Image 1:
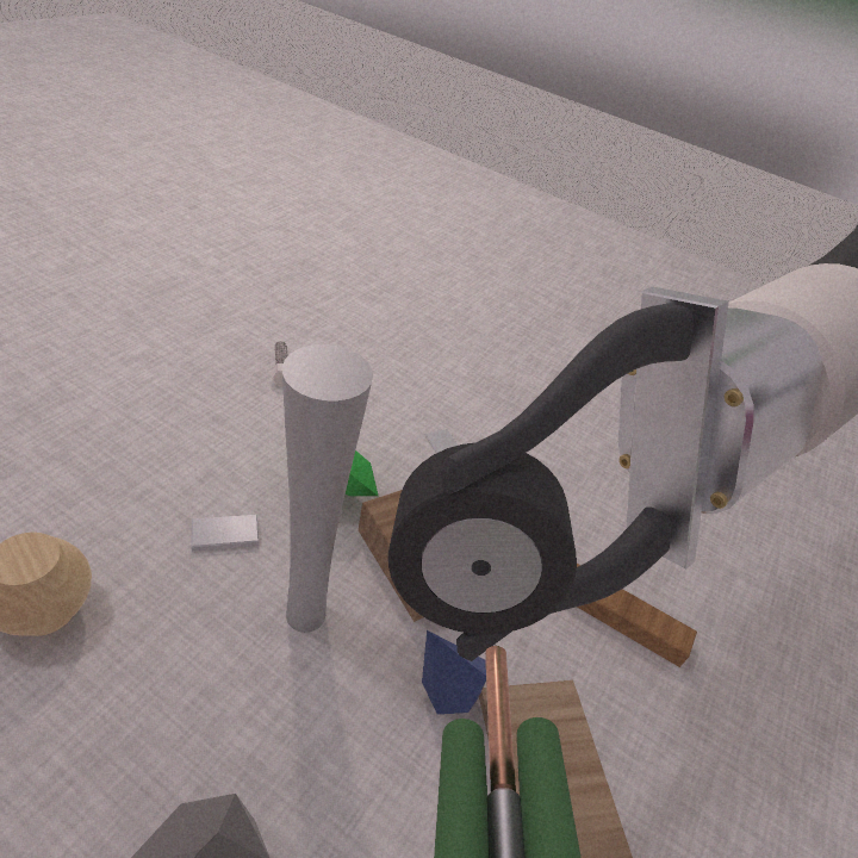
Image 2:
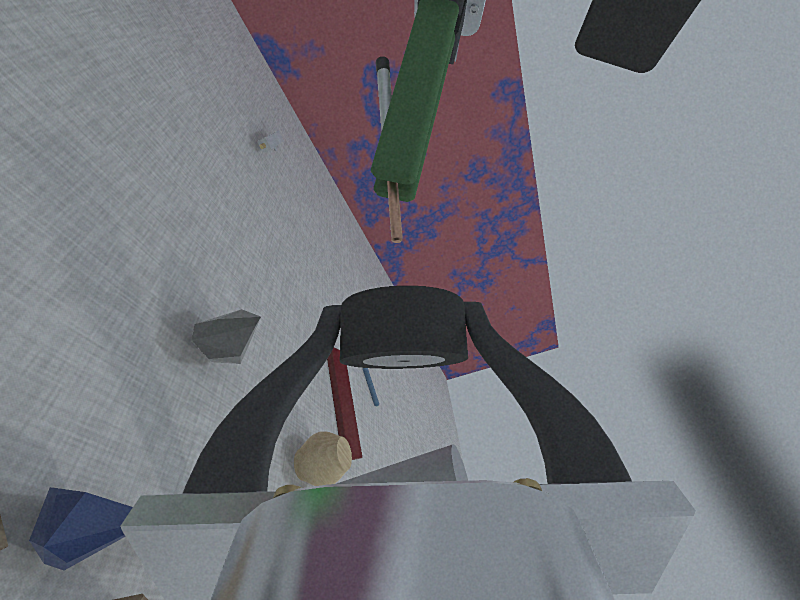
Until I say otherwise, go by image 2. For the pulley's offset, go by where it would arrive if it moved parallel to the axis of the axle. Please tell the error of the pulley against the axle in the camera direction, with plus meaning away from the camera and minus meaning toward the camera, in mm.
+2 mm

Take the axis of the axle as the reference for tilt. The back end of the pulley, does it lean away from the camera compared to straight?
No

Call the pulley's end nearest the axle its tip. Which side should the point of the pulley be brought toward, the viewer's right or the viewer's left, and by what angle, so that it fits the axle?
The viewer's left, 3°

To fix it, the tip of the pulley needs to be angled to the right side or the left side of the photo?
It needs to be angled to the left side.

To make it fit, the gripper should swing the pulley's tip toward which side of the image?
Left
